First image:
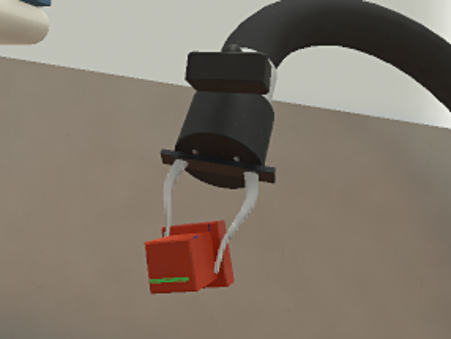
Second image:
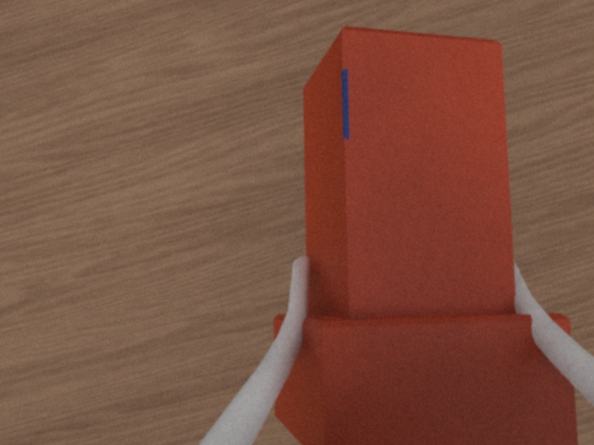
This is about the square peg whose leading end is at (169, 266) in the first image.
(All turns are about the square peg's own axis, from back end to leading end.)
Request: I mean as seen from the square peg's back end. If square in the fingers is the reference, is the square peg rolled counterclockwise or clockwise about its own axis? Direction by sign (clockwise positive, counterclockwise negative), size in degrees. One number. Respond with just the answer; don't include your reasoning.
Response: 18
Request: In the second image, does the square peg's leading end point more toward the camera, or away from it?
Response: away
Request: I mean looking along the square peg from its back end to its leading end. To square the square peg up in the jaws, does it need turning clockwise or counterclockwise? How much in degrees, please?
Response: 18° counterclockwise
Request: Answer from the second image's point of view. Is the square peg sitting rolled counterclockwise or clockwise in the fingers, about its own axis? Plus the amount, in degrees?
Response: 18° clockwise
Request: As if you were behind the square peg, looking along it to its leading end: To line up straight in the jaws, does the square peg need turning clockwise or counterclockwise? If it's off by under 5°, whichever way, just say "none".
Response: counterclockwise
